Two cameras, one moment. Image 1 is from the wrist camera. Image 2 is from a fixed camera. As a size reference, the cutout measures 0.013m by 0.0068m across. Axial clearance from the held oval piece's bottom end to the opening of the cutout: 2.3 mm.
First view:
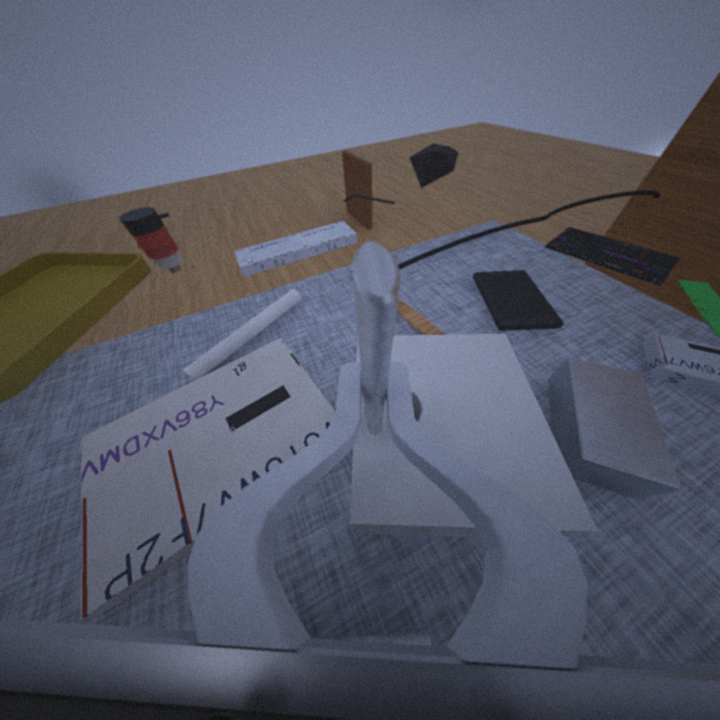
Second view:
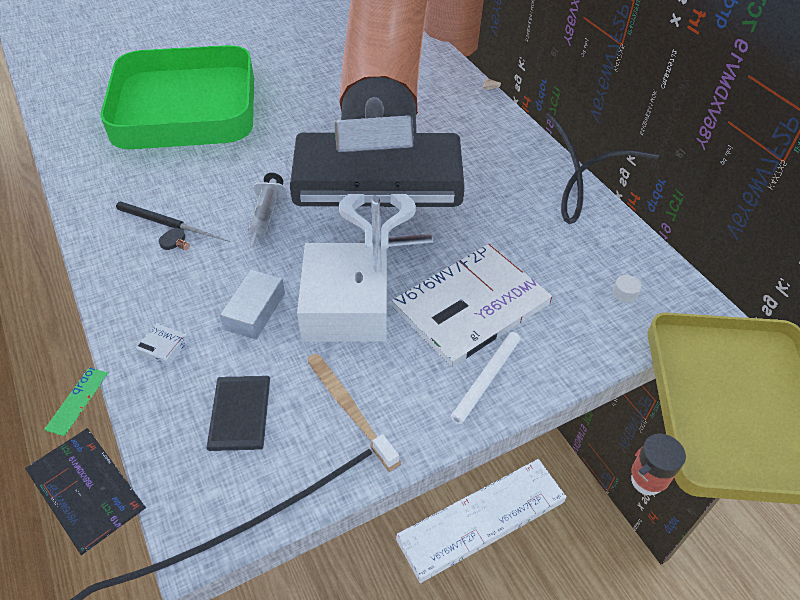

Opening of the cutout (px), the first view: [412, 406]
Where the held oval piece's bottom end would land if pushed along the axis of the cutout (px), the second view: [377, 271]
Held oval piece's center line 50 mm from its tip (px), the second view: [376, 219]
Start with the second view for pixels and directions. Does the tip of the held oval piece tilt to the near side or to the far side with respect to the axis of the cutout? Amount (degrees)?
Near side, 8°
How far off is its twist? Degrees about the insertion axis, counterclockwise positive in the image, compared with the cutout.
+8
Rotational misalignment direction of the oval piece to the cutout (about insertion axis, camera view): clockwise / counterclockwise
counterclockwise
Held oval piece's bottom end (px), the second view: [377, 269]
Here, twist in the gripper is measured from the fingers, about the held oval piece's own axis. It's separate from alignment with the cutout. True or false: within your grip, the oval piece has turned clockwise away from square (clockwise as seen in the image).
False
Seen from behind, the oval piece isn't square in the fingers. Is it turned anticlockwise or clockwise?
anticlockwise
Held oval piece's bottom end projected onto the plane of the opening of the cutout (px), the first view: [373, 421]
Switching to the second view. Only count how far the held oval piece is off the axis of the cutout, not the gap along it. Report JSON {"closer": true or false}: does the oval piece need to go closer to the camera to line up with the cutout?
{"closer": true}
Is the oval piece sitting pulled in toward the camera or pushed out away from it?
Pushed out away from the camera, 6 mm.
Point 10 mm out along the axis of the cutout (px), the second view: [358, 268]
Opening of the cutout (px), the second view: [358, 276]
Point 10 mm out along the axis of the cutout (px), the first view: [415, 393]
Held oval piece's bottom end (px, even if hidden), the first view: [373, 419]
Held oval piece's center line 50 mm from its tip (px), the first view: [374, 345]
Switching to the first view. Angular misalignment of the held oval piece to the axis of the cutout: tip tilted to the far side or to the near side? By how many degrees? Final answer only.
Far side, 8°
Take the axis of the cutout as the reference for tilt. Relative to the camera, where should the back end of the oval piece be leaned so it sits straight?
Away from the camera
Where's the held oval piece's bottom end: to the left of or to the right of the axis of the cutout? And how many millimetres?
Left, 14 mm
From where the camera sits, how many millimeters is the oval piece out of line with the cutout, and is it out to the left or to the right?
14 mm, to the left
